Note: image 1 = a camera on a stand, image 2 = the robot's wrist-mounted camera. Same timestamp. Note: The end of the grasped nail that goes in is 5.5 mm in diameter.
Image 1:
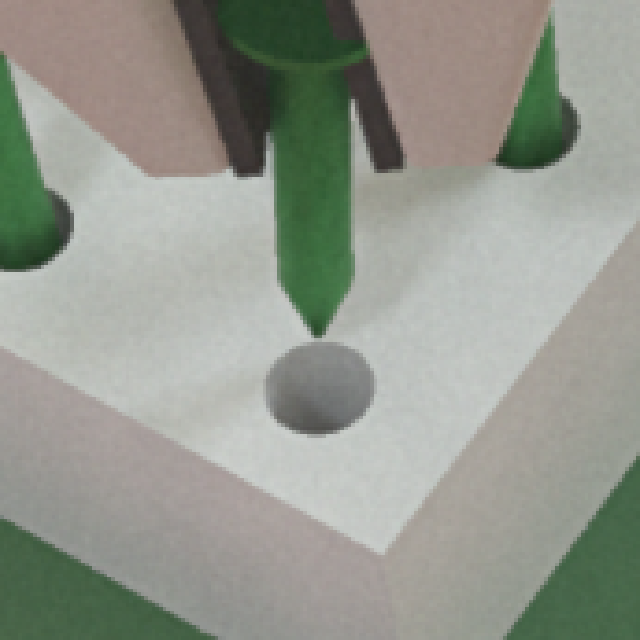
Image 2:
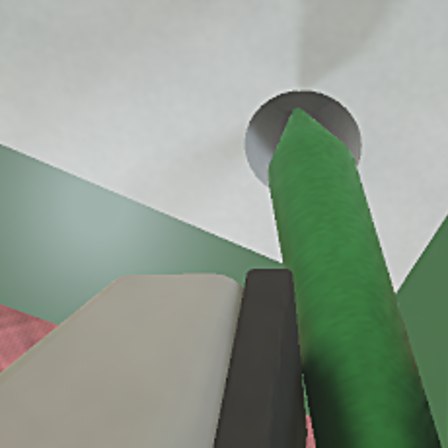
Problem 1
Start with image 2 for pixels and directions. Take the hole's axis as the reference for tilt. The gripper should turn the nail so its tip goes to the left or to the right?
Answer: So the tip goes to the right.

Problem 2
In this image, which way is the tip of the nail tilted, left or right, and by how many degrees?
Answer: Left, 5 degrees

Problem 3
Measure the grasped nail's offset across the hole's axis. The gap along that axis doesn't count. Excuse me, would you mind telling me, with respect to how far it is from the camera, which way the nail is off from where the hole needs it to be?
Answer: Too near the camera
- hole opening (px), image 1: [319, 388]
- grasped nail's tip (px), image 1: [317, 334]
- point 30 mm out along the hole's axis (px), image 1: [270, 147]
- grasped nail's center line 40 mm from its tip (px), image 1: [307, 2]
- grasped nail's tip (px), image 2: [297, 113]
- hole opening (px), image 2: [303, 146]
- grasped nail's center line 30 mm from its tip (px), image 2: [368, 407]
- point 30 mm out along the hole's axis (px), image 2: [315, 431]
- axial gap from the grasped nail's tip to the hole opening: 2.0 mm
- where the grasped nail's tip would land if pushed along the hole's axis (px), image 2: [297, 100]
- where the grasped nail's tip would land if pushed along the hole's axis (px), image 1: [320, 349]

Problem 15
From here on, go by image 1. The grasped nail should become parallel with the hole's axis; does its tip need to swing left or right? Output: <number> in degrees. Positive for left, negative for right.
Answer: -5

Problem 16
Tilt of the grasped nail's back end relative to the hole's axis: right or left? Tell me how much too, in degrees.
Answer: right, 5 degrees
